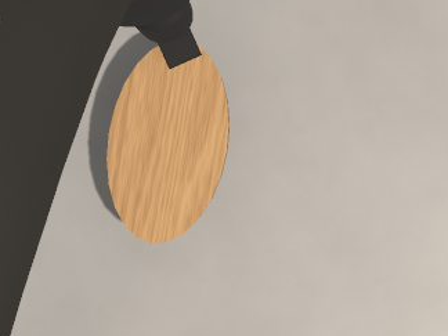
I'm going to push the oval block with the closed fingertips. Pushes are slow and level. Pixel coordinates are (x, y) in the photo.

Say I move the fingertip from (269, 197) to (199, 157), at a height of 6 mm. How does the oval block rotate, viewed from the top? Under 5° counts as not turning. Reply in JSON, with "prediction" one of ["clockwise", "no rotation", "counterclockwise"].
{"prediction": "no rotation"}
